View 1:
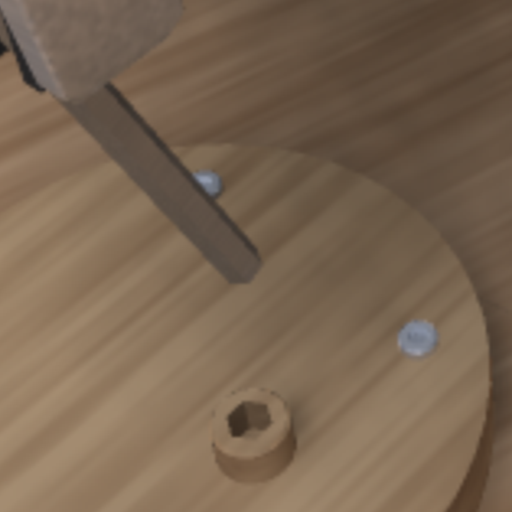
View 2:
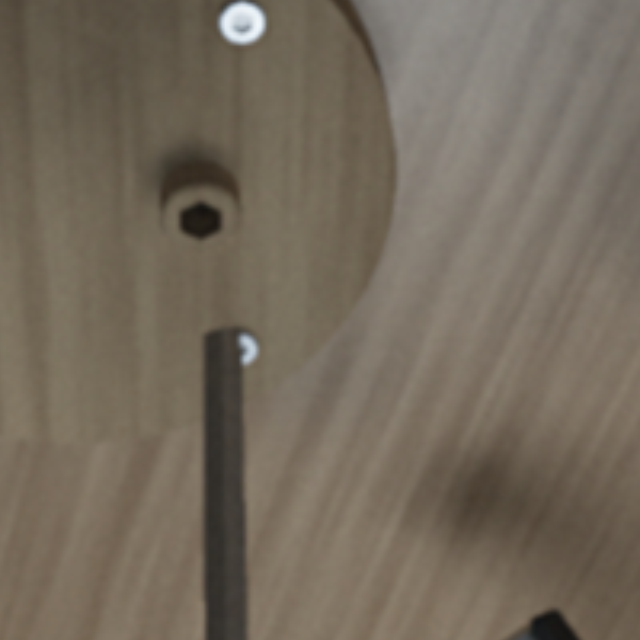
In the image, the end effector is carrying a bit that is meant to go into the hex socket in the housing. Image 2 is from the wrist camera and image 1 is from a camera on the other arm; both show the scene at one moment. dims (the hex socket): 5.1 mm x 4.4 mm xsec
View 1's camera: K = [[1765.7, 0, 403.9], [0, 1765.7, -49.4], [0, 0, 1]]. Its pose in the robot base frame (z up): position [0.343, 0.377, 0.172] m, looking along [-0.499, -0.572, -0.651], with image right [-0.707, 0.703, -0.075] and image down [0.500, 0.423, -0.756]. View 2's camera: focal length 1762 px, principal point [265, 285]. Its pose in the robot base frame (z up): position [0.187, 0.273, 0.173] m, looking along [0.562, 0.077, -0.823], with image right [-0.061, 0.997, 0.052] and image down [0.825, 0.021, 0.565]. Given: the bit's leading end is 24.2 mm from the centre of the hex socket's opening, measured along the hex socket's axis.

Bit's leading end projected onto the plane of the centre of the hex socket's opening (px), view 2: [215, 202]
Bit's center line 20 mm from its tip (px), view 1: [158, 172]
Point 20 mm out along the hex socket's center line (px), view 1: [222, 300]
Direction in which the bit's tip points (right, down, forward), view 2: [-0.03, -0.80, 0.59]
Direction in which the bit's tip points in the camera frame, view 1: [0.30, 0.55, 0.78]
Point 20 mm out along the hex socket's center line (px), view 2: [205, 332]
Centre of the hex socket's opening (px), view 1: [249, 420]
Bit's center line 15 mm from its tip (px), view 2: [224, 477]
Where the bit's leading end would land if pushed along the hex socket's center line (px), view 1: [274, 413]
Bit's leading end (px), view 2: [222, 338]
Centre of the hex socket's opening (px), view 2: [200, 221]
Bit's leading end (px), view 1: [244, 266]
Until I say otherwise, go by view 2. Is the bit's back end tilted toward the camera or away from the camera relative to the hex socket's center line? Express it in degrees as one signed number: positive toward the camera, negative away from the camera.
-19
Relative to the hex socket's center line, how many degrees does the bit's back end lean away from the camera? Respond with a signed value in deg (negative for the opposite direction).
19
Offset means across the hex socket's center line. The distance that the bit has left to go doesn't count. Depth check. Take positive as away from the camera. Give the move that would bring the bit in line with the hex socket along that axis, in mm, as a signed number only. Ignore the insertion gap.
+2.2
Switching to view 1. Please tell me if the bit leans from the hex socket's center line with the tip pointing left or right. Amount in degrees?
Right, 16°
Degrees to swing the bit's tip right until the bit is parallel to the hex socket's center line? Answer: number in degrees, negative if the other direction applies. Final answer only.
-16
